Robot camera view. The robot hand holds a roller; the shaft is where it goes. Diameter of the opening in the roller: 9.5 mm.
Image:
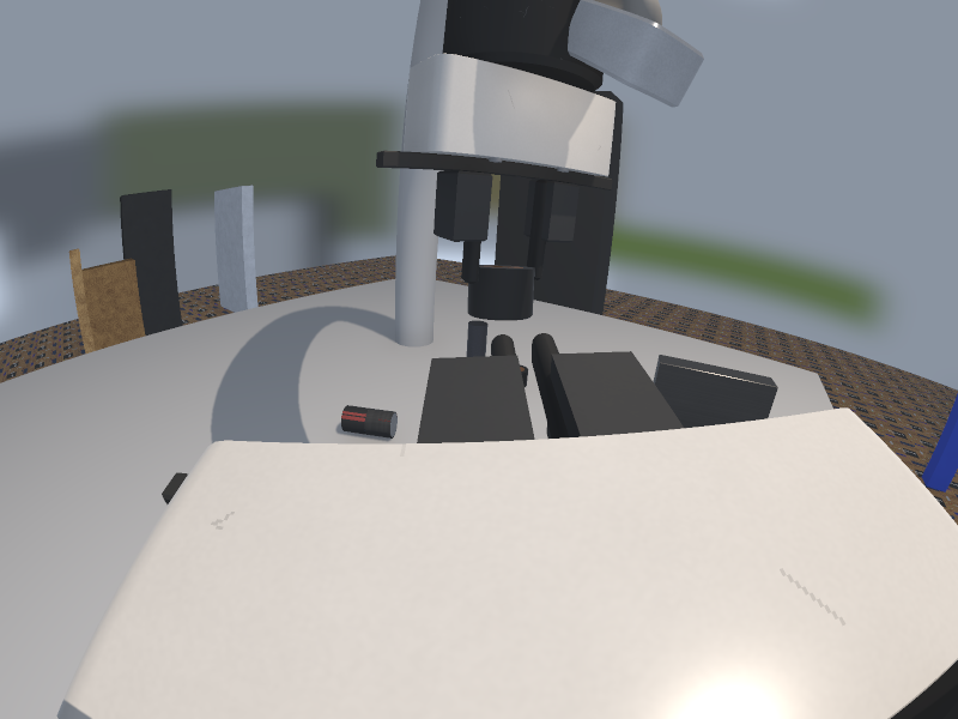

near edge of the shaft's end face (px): (477, 326)
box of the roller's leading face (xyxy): [467, 310, 532, 320]
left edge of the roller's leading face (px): (467, 314)
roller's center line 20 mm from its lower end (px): (501, 270)
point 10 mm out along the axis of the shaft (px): (479, 301)
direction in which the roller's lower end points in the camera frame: [-0.02, 0.96, 0.27]
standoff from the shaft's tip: 4.0 mm
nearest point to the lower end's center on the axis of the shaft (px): (478, 314)
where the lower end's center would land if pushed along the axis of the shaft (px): (499, 323)
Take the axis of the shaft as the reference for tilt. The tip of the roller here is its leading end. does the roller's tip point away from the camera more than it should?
no
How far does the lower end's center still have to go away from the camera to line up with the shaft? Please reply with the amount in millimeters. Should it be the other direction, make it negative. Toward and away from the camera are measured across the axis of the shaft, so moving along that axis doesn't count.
-1.8
